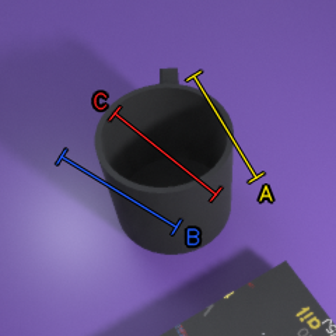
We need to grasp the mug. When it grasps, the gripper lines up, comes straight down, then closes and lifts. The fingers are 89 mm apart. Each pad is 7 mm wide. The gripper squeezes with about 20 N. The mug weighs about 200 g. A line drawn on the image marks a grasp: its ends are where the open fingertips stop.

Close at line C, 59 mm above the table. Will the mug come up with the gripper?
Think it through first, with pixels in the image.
Open fingertips: (114, 113) and (215, 194)
Way in: clear.
The fingers overlap it by 17 mm from their tips.
Width at the pads: 80 mm
Once gripped, the pads press on it head-on.
Weight: about 200 g
Center of mass: (170, 170), 6 mm horizontally from the middle of where it's gripped
The pads can hold that.
Answer: Yes
